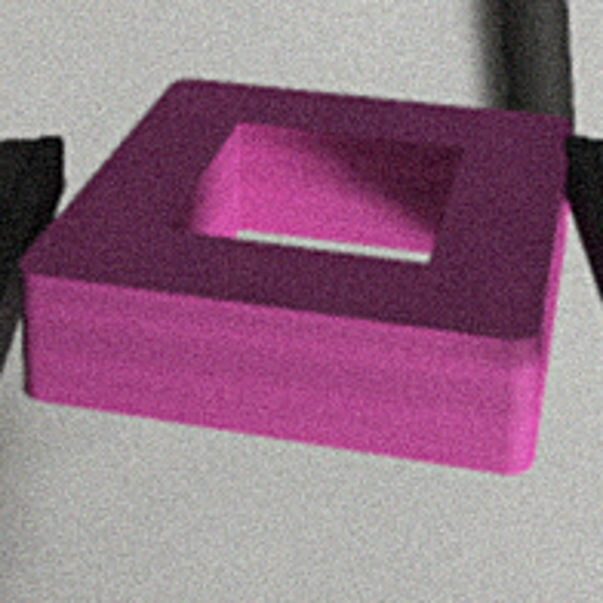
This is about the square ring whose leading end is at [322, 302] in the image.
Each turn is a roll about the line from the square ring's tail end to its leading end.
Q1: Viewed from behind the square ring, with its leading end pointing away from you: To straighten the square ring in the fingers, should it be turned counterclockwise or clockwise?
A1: counterclockwise
